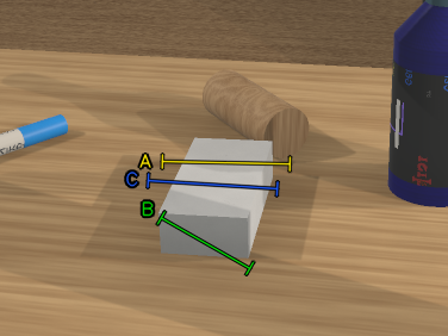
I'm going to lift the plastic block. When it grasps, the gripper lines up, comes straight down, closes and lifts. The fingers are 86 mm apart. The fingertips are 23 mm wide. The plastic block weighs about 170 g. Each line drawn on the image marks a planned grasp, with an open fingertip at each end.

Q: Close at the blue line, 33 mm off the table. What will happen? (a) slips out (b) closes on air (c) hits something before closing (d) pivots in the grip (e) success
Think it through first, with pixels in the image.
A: Open fingertips: (148, 180) and (277, 188)
Way in: clear.
Between the pads: nothing. They close 4 mm short of it.
Answer: b
